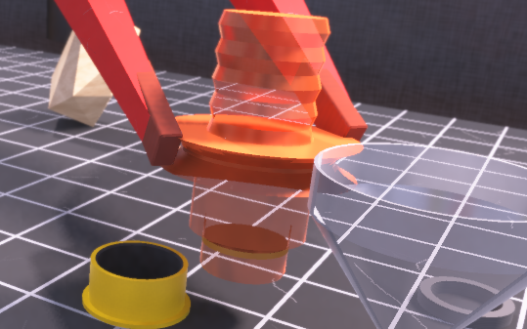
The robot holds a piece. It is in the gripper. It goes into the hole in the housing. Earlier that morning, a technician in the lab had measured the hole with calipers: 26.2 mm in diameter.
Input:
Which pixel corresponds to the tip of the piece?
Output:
(241, 268)

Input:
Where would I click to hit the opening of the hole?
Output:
(139, 259)

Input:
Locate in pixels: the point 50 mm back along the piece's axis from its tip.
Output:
(263, 106)

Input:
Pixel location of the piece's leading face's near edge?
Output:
(242, 283)

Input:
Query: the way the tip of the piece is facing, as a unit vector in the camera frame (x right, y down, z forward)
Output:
[-0.08, 0.96, 0.27]

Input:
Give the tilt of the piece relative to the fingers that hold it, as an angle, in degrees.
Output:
59.3°

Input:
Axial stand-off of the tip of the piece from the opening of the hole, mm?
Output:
2 mm

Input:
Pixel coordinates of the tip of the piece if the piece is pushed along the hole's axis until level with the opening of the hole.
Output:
(240, 272)

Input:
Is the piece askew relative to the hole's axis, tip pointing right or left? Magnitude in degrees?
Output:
Left, 0.6°

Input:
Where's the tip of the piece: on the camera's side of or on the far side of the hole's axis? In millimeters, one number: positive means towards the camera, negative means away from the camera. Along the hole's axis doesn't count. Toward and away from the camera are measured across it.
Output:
1

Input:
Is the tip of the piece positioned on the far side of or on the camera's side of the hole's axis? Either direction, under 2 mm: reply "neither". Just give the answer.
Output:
neither

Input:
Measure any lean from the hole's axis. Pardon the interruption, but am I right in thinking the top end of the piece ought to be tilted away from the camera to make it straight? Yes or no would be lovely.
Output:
No

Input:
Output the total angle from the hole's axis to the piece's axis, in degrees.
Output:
3.1°
